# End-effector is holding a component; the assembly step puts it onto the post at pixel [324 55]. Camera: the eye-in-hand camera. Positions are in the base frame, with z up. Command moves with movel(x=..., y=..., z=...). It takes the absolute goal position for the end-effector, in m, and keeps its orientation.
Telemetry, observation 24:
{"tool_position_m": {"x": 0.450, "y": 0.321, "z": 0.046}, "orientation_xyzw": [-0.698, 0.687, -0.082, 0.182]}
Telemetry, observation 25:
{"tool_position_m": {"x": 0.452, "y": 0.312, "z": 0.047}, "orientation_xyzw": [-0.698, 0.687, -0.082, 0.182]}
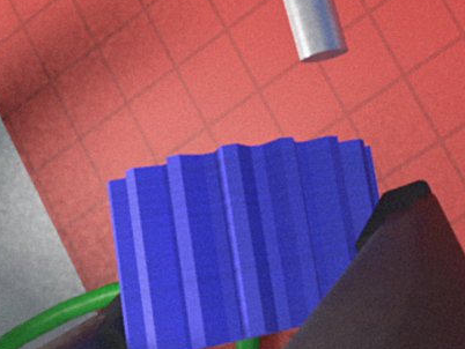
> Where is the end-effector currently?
{"x": 0.452, "y": 0.312, "z": 0.047}
